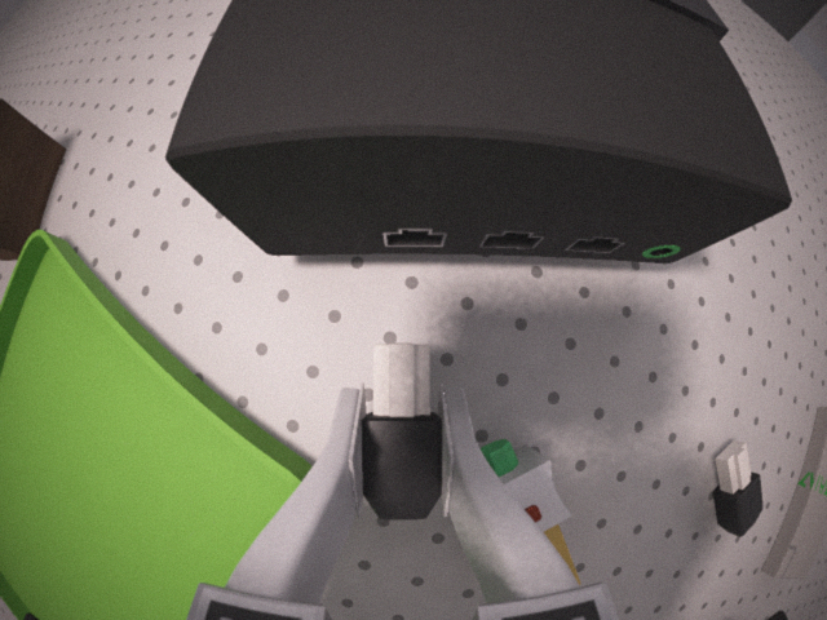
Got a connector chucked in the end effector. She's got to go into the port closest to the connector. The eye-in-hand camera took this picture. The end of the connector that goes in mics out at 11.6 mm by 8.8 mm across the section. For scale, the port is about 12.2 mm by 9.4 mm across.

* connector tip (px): [401, 345]
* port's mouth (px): [414, 239]
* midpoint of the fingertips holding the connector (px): [402, 413]
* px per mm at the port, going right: 4.6
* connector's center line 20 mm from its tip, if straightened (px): [402, 436]
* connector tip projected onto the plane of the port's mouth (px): [401, 245]

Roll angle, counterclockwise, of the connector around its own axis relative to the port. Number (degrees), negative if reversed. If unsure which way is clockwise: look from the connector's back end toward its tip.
0.0

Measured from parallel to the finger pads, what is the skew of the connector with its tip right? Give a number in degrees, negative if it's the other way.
0.0

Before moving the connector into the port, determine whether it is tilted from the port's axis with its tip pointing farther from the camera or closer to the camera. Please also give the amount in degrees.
1.9° farther

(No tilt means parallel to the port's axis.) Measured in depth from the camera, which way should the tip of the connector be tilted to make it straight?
Toward the camera

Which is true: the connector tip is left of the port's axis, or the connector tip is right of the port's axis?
left

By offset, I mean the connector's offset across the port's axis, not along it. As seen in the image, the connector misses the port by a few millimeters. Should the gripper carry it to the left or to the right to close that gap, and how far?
To the right, 2.8 mm

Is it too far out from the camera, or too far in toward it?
Too far out from the camera, 3.8 mm.
